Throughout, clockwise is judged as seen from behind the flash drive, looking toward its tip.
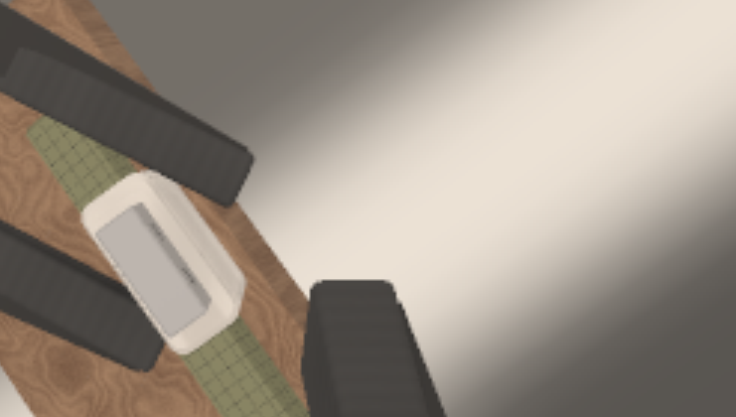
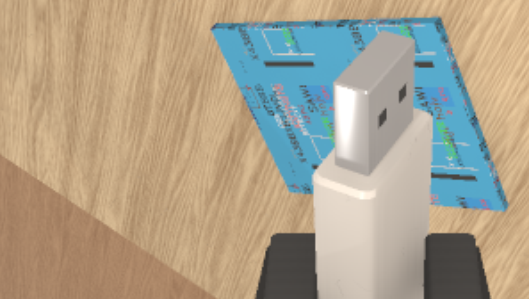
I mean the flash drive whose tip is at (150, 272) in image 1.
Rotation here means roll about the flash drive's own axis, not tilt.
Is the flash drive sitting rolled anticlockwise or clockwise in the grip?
Anticlockwise
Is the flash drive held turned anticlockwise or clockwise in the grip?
Anticlockwise
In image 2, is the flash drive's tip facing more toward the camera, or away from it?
Toward
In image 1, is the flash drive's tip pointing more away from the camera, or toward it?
Toward
